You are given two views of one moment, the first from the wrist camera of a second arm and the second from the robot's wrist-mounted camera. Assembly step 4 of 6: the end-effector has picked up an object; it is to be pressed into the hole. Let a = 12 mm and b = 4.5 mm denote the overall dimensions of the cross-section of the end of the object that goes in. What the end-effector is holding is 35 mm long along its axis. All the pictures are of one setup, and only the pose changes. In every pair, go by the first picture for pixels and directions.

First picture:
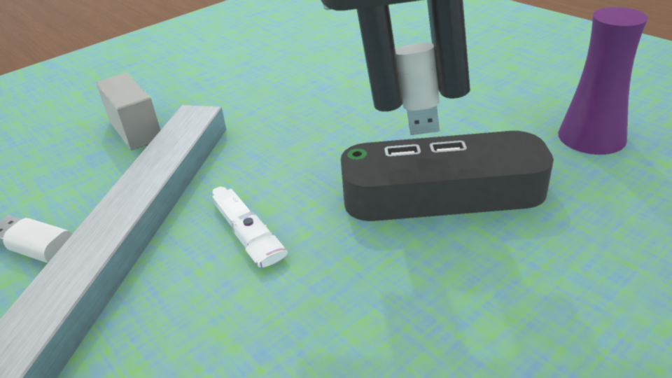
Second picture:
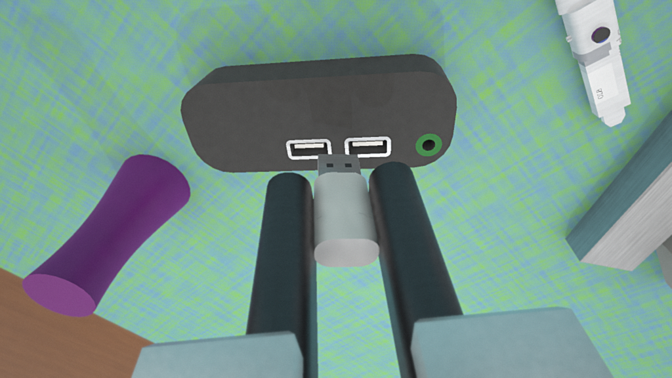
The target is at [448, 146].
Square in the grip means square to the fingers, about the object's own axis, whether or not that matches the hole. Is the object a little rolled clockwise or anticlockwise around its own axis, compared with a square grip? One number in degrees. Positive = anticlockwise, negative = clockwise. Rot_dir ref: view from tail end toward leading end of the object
-8

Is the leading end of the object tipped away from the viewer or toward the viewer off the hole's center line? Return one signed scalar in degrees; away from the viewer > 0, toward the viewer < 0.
-4

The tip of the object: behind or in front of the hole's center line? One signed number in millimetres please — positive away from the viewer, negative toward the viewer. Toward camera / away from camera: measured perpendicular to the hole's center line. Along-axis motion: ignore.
-3.3

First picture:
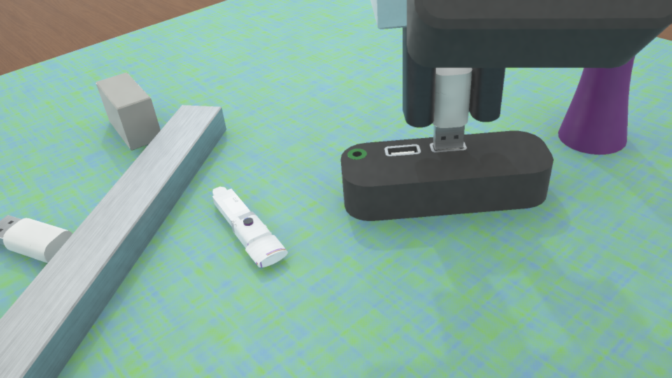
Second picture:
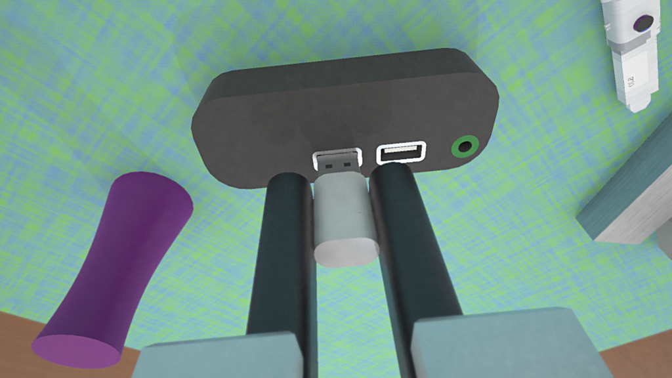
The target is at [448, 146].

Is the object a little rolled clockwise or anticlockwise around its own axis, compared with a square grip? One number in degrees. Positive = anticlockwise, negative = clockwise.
0

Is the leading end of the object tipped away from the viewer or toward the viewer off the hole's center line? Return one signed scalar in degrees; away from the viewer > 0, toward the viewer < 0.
0

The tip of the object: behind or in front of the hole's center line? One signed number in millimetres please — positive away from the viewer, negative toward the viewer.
0.0
